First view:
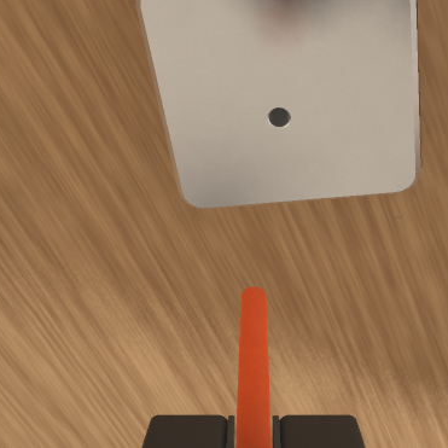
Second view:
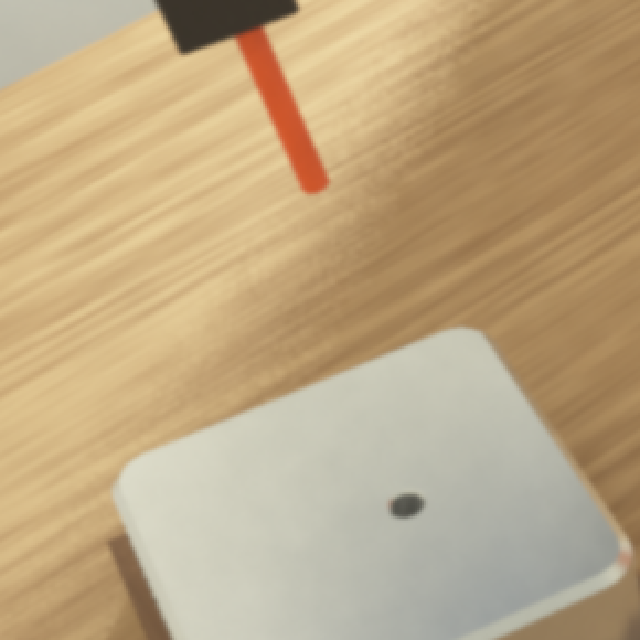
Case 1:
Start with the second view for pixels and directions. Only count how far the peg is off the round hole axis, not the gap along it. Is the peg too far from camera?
No

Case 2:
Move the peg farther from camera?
Yes

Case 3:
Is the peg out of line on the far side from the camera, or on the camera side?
On the camera side, 2 mm.

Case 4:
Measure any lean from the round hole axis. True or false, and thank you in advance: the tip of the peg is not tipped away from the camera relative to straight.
True

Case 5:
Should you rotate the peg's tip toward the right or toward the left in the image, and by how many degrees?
Toward the left, 6.7°

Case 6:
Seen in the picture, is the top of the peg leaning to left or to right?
left

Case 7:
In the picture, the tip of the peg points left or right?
right
